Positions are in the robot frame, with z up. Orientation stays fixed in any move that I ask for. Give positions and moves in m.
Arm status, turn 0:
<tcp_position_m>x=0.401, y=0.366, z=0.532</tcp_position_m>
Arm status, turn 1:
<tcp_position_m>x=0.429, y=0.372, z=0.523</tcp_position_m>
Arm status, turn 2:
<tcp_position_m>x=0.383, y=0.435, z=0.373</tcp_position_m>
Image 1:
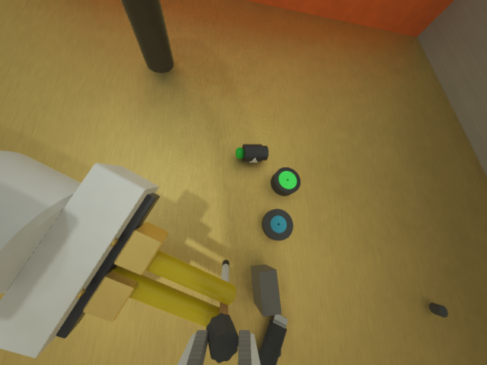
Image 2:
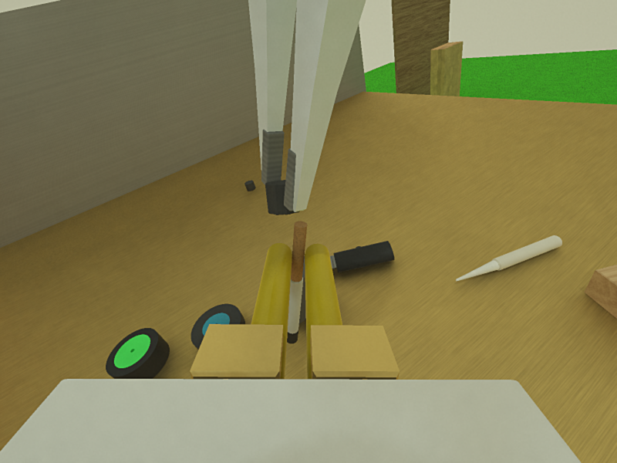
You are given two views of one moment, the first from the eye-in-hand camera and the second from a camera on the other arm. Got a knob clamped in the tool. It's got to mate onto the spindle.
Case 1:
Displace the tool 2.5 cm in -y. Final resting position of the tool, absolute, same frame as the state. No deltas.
x=0.383, y=0.410, z=0.373
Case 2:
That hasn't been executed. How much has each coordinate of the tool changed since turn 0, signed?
x=-0.018, y=0.069, z=-0.159
